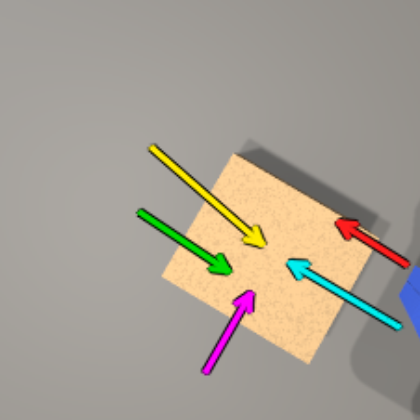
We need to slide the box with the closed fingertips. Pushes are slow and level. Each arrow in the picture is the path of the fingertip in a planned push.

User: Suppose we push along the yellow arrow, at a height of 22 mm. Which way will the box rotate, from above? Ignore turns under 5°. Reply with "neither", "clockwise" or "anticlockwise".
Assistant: neither
